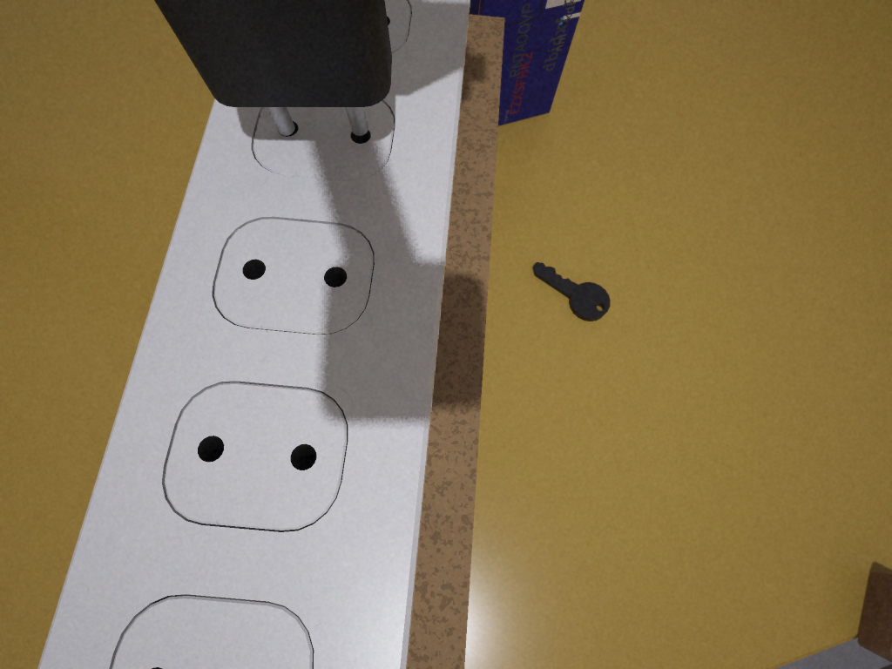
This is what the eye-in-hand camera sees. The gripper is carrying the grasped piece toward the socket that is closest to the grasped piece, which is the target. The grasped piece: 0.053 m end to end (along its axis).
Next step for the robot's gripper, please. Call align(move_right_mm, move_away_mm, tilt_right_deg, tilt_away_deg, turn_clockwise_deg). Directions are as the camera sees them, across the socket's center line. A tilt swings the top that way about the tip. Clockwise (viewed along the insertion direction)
align(0.0, -0.1, 3, 2, 5)

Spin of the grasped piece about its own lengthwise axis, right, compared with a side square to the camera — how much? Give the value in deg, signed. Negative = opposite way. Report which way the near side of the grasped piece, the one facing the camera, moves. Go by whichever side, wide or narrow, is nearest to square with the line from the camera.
-20

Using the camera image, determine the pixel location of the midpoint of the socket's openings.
(324, 131)

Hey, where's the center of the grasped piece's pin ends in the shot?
(323, 129)

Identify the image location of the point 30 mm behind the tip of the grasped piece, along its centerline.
(287, 27)

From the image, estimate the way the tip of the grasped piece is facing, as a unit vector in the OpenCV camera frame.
[0.00, 0.28, 0.96]

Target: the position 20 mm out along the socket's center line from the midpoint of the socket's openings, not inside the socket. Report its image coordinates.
(306, 66)

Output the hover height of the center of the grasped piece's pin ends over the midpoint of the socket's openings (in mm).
0.6 mm

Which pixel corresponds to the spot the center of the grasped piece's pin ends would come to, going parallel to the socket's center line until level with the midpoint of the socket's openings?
(324, 131)

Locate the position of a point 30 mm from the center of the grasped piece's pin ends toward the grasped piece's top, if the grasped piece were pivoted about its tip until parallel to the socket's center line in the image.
(293, 21)
